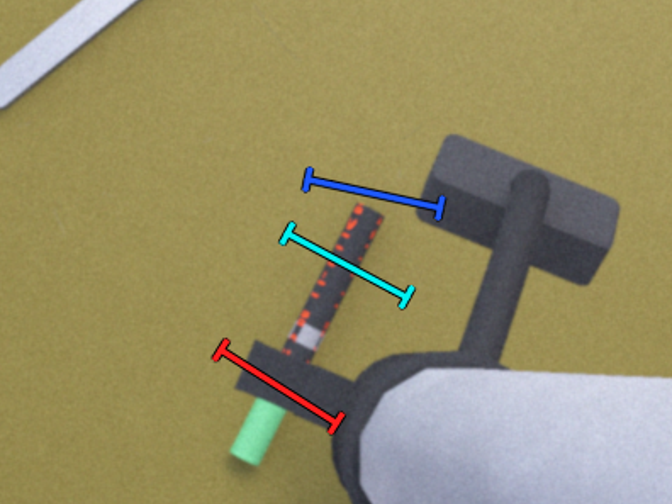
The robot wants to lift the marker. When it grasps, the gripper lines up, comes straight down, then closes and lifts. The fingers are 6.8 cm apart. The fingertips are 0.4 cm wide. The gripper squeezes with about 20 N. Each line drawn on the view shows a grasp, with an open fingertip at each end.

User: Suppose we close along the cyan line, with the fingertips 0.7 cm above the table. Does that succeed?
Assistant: Yes
